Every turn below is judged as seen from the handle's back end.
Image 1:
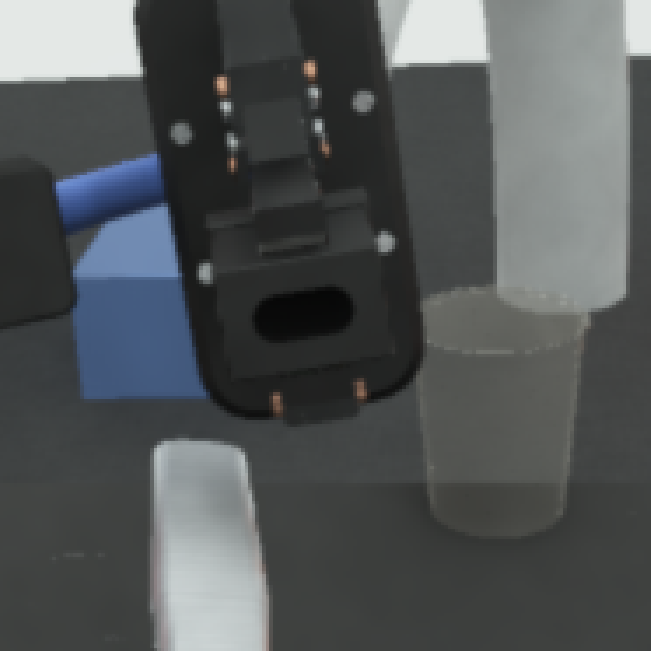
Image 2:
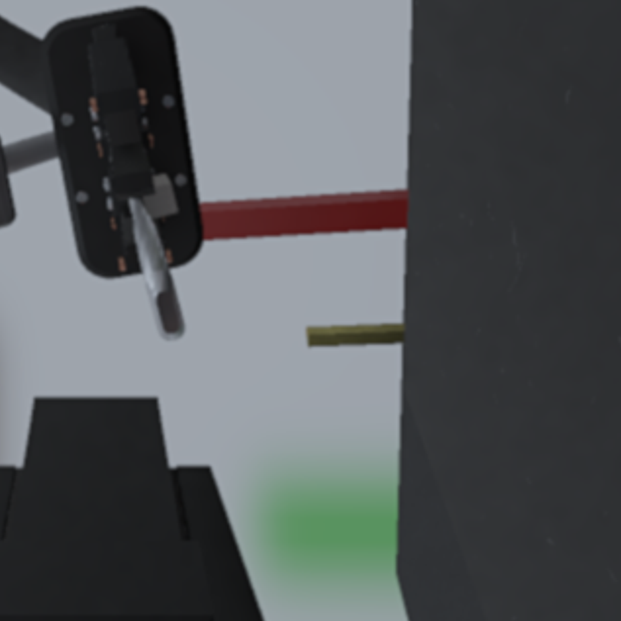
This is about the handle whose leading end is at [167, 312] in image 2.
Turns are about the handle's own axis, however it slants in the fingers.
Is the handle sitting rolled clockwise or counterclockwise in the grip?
clockwise
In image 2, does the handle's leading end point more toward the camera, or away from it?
toward
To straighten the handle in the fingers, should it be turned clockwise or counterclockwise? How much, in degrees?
counterclockwise, 5 degrees
